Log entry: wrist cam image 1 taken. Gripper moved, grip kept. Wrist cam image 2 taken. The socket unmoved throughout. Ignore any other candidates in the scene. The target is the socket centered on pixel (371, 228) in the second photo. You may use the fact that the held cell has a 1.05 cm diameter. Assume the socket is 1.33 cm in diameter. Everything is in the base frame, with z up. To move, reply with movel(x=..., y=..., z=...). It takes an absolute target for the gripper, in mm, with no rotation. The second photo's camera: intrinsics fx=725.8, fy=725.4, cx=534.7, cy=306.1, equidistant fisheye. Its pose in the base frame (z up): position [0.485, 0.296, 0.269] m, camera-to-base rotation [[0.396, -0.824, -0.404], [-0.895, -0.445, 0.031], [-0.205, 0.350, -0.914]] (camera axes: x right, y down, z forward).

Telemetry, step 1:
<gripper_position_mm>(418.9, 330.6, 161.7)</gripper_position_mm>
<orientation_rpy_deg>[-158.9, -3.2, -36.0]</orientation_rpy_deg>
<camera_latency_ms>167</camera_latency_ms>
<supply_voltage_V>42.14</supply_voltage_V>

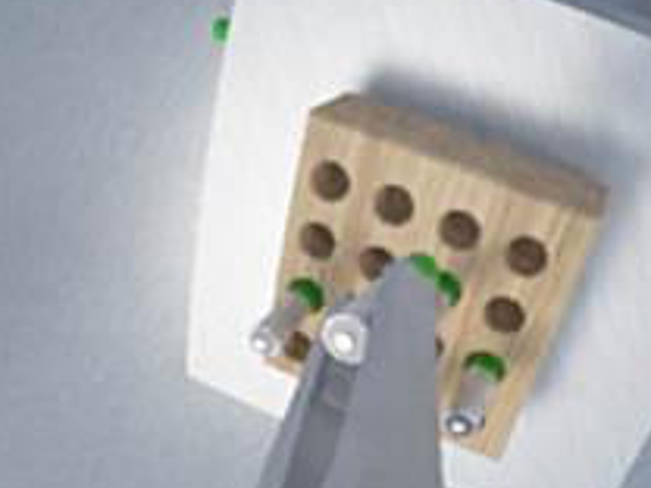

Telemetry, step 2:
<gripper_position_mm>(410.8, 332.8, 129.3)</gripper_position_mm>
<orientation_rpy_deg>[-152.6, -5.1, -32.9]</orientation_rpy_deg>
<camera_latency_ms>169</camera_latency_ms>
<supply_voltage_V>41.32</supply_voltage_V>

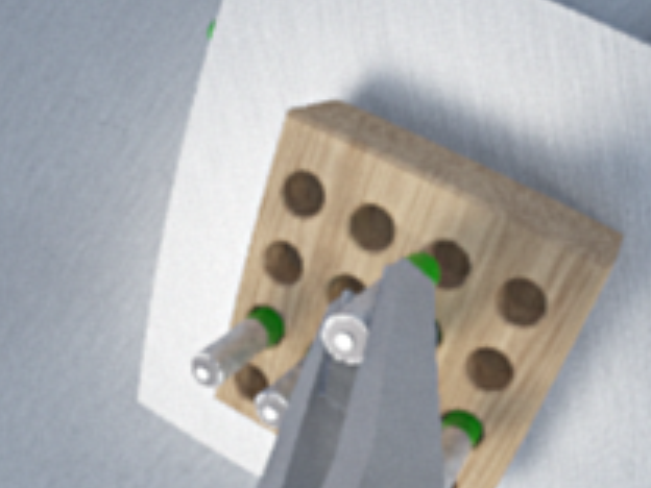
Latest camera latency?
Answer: 169 ms
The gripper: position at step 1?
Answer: (418.9, 330.6, 161.7)
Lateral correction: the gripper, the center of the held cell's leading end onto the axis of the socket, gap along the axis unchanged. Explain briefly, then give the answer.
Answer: Now at (410.8, 332.8, 129.3)
Move by (2.6, 17.1, 0.0)
x: 410.8 + 2.6 = 413.4
y: 332.8 + 17.1 = 349.9
z: 129.3 + 0.0 = 129.3
=> movel(x=413.4, y=349.9, z=129.3)
